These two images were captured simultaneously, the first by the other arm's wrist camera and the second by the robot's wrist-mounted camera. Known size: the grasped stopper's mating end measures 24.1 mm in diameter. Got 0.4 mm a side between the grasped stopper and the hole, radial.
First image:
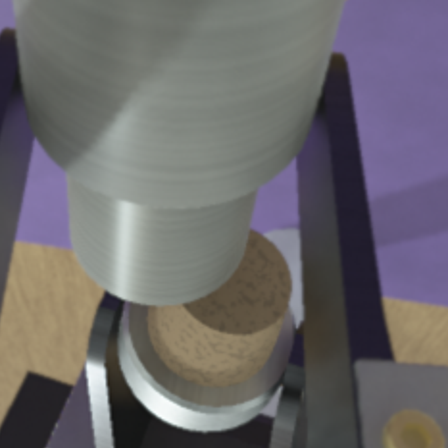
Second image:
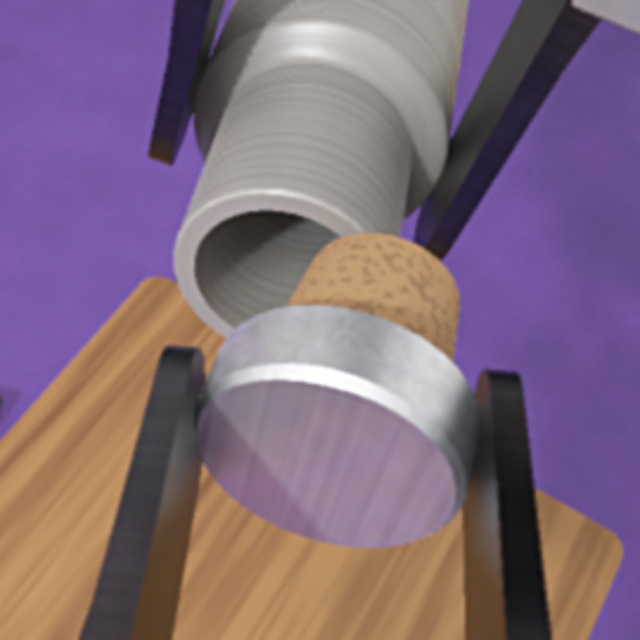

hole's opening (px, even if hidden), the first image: (158, 227)
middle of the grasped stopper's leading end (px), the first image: (232, 276)
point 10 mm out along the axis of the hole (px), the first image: (156, 259)
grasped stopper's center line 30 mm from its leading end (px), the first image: (201, 345)
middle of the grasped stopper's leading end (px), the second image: (382, 294)
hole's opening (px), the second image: (280, 282)
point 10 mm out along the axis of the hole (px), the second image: (266, 331)
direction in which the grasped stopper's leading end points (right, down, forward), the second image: [0.27, -0.77, 0.58]
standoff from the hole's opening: 3 mm
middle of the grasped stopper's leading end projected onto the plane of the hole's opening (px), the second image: (385, 280)
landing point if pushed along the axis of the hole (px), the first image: (234, 267)

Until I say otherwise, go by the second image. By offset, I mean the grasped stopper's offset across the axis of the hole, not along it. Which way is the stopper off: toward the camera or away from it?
Toward the camera, 5 mm.

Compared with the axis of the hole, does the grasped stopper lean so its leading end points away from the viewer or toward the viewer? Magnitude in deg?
toward, 3°

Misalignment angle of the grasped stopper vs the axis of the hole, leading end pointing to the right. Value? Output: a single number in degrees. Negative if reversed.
6

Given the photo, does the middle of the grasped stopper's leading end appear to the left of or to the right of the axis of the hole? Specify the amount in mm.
right, 14 mm

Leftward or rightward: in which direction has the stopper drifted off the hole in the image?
Rightward

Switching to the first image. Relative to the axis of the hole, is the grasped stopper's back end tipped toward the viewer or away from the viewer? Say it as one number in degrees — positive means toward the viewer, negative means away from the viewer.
-3

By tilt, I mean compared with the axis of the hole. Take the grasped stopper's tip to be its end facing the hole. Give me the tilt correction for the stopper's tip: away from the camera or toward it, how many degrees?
Away from the camera, 3°
